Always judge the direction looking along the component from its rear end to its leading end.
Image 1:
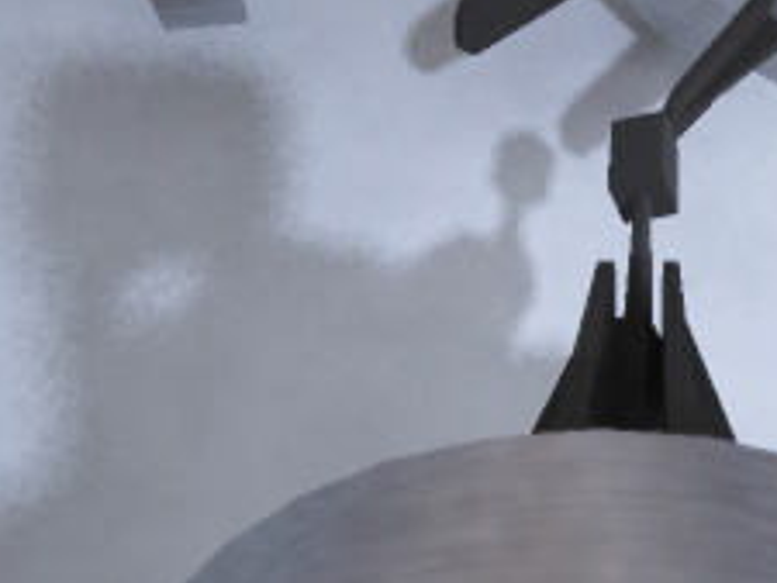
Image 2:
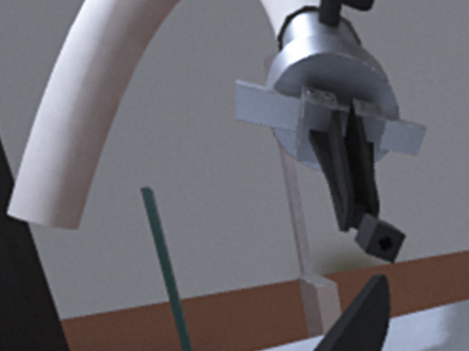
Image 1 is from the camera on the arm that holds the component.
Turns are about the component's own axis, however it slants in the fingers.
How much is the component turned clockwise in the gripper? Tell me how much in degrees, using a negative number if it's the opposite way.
-16

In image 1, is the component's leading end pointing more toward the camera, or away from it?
Away
